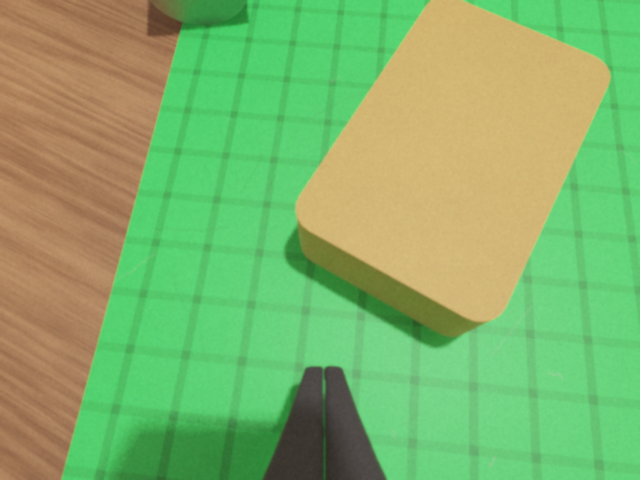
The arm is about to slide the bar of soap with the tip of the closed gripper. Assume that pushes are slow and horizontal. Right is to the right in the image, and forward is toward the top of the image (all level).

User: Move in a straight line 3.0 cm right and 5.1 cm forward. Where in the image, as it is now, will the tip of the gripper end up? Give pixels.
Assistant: [432, 188]

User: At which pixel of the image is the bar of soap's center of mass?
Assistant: [448, 160]

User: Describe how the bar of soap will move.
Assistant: It slides along with almost no turn.
